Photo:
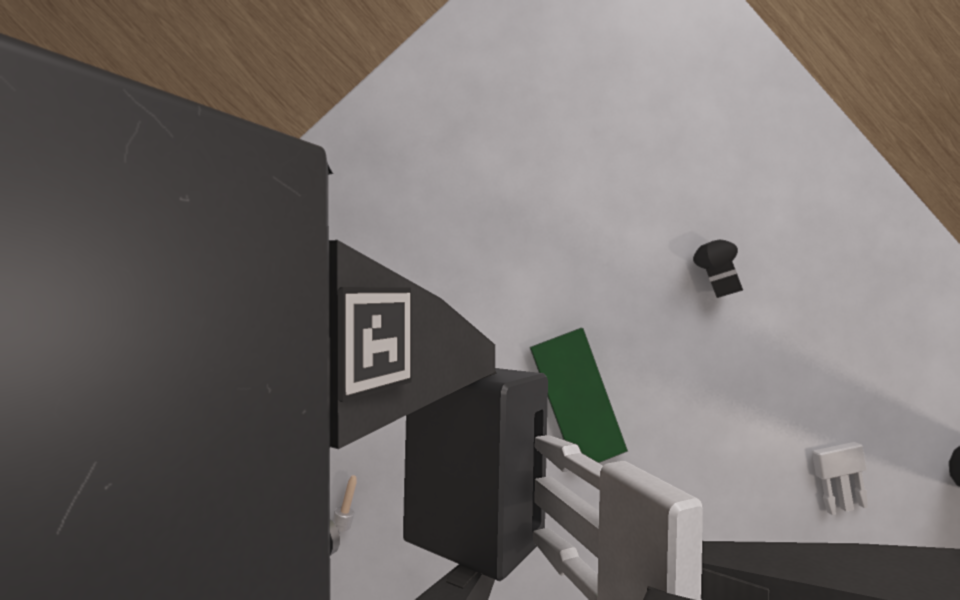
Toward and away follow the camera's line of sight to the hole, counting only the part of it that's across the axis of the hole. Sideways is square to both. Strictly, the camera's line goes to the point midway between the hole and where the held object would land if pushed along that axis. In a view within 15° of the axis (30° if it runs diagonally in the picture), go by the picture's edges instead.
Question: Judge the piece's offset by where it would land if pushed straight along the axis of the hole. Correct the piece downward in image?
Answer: No
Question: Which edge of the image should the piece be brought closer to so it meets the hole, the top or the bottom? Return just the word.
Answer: top
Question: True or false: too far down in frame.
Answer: True
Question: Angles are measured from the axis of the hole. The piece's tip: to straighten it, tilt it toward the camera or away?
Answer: Toward, by 31°.
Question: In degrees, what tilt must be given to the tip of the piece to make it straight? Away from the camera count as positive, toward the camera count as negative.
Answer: -31°
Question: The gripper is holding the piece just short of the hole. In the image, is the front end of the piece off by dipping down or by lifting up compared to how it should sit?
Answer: up
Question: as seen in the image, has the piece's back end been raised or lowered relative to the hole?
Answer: it's been lowered.
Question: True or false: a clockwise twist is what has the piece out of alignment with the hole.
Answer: False
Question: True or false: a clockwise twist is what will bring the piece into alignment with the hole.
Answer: True
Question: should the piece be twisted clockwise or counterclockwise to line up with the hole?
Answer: clockwise
